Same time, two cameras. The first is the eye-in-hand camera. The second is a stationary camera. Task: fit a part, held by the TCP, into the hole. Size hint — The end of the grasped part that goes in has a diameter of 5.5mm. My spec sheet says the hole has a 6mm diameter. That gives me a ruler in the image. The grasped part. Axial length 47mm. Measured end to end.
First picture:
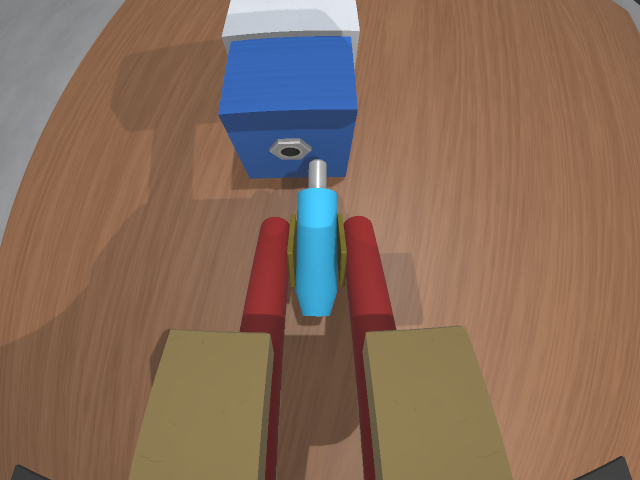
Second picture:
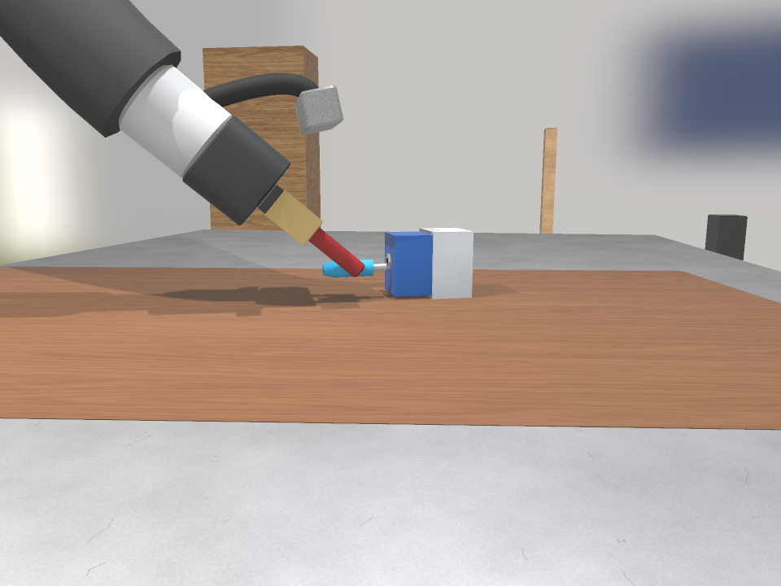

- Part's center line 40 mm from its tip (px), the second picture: (332, 269)
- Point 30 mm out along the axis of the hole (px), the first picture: (289, 248)
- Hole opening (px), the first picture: (290, 152)
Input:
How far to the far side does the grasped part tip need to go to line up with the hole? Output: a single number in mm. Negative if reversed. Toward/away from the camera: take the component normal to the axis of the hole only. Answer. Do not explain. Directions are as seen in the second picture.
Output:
+8
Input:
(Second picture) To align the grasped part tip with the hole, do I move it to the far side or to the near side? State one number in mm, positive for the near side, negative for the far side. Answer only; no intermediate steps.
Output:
-8
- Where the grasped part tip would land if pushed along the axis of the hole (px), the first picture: (317, 156)
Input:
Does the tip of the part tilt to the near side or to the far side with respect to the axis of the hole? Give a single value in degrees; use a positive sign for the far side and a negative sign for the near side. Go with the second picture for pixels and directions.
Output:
-1
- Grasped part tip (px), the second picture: (387, 266)
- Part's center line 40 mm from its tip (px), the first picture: (316, 291)
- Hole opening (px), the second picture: (387, 261)
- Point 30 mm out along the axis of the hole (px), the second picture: (347, 262)
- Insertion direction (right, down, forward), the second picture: [0.98, -0.03, 0.20]
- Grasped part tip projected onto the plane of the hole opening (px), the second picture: (389, 266)
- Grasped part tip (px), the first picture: (317, 161)
